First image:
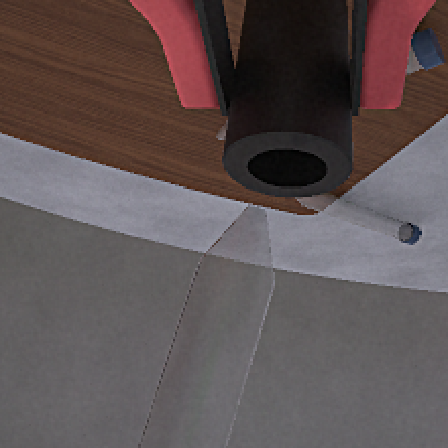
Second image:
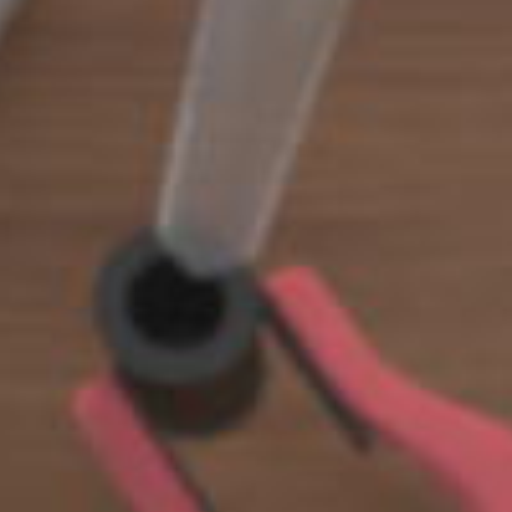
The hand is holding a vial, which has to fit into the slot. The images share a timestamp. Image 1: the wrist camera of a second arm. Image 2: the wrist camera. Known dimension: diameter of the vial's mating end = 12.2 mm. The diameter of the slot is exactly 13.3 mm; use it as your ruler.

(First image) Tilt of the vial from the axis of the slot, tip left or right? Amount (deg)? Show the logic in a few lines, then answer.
Tip at x=257, y=209
30 mm back along its center line: x=200, y=386
If it were straight, that would be at x=244, y=395
The difference has a component of 45.4 px left
At about 6.98 px/mm, that's 45.4 / 6.98 = 6.5 mm
Its tail end leans asin(6.5 / 30) = 13° that way, so its tip points right
Answer: Right, 13°
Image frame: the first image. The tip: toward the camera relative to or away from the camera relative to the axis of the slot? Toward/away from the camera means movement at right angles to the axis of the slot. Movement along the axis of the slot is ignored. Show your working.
The first image: tip at x=257, y=209, slot at x=287, y=169
The second image: tip at x=199, y=264, slot at x=176, y=302
Let g be the gap along the axis, d the offset away from the first image's camera, and s the offset to the right in the first image
s ≈ -4.5 mm
In the first image it looks 6.8 mm out along the axis: 0.87 g + 0.49 d + 0.02 s = 6.8
In the second image it looks 4.2 mm out along the axis: 0.23 g + 0.95 d - 0.21 s = 4.2
Solving: g = 6.9 mm, d = 1.7 mm
Answer: Away
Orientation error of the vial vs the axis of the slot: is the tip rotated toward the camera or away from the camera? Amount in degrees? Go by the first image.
Toward, 6°
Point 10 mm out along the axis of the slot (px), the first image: x=284, y=224
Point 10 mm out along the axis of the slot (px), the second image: x=171, y=284
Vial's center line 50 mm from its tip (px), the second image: x=264, y=38
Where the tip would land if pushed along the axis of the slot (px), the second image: x=201, y=277
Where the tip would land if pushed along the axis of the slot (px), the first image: x=260, y=172
